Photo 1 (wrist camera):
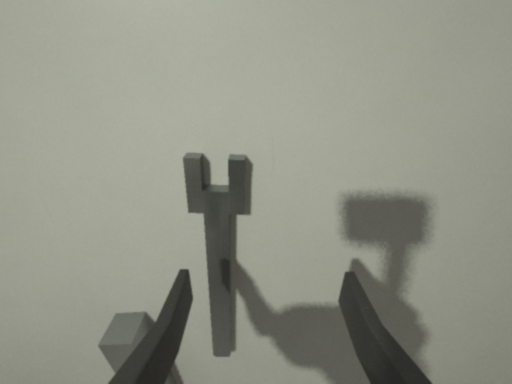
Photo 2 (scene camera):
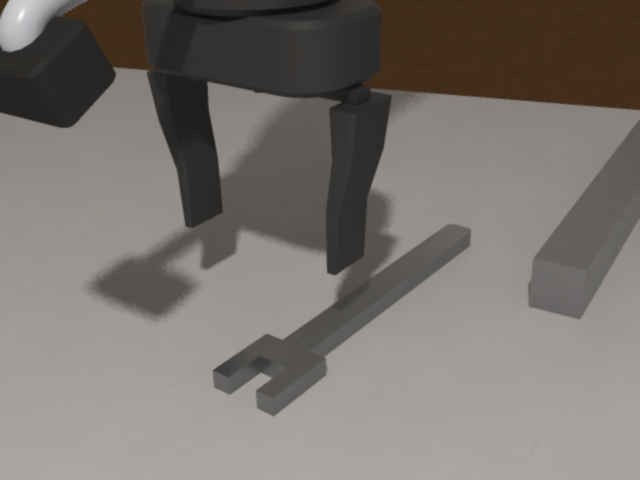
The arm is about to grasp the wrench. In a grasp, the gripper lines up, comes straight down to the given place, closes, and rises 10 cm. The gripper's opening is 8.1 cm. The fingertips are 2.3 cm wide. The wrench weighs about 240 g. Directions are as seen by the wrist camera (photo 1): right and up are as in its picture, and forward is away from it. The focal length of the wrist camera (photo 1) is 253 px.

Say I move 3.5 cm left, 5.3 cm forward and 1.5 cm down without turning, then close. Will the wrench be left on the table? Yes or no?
No

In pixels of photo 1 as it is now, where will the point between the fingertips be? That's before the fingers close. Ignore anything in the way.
[216, 280]
